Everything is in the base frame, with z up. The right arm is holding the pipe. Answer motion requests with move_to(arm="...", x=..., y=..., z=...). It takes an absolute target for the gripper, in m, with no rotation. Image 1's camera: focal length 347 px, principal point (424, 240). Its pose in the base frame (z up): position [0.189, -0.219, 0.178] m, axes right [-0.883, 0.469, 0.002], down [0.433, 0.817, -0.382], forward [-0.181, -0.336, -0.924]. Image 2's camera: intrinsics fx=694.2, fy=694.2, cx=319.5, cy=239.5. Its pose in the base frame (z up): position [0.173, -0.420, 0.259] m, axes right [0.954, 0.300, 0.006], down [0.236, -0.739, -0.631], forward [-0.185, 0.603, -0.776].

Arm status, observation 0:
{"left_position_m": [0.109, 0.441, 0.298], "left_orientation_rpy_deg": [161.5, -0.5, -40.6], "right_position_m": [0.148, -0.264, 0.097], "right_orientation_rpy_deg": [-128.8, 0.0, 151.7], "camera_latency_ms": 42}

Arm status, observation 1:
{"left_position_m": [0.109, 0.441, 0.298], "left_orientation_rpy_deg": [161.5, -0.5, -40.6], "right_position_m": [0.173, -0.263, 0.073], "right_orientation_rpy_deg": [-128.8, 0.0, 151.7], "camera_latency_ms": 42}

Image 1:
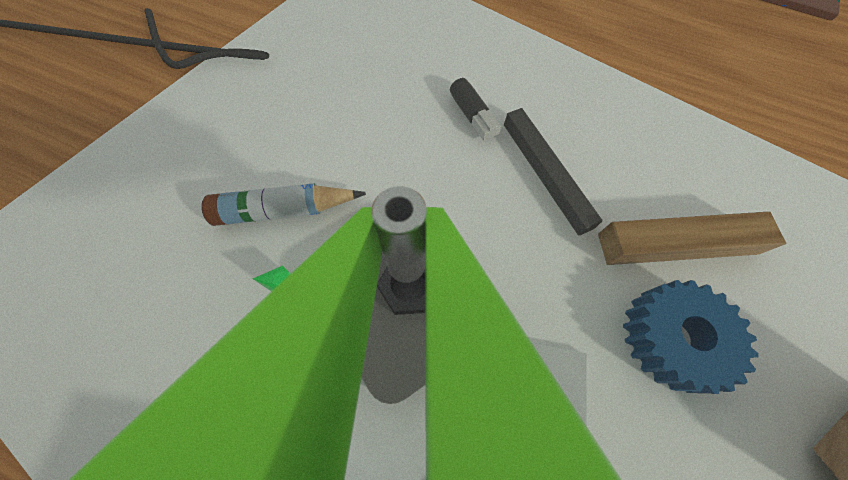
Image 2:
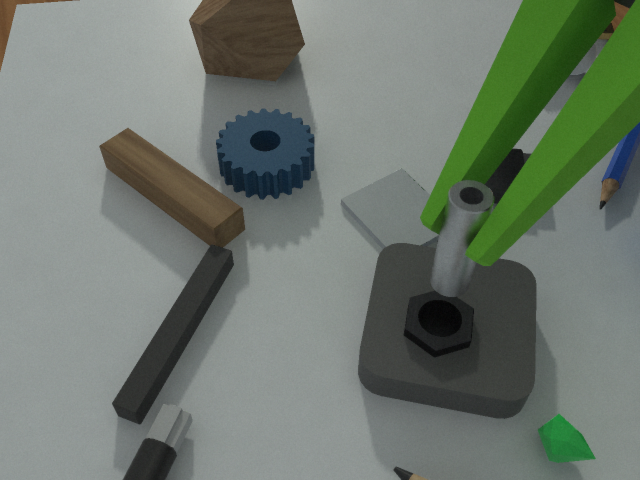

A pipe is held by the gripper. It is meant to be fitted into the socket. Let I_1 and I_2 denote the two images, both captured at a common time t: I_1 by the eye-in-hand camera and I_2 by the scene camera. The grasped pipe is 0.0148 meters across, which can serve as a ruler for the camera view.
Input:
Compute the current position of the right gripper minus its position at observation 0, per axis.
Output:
[0.025, 0.001, -0.024]
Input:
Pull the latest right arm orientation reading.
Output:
[-128.8, 0.0, 151.7]
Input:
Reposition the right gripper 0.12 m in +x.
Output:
move_to(arm="right", x=0.293, y=-0.263, z=0.073)
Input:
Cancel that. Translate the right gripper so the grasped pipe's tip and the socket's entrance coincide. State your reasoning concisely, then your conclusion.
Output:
Now at [0.173, -0.263, 0.073]
Move by [0.000, 0.000, -0.026]
x: 0.173 + 0.000 = 0.173
y: -0.263 + 0.000 = -0.263
z: 0.073 - 0.026 = 0.047
Final answer: move_to(arm="right", x=0.173, y=-0.263, z=0.047)
